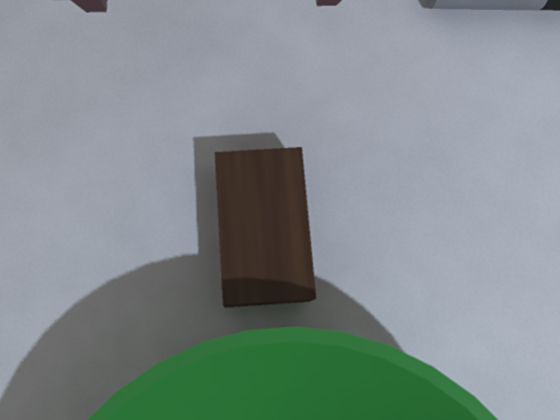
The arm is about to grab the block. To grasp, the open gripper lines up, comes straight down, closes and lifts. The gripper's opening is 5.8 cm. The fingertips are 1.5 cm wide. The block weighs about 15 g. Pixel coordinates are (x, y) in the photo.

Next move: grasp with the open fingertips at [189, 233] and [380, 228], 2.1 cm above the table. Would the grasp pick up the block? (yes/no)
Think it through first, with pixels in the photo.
Way in: clear.
Between the pads: nothing. They close 0.2 cm short of it.
Answer: no
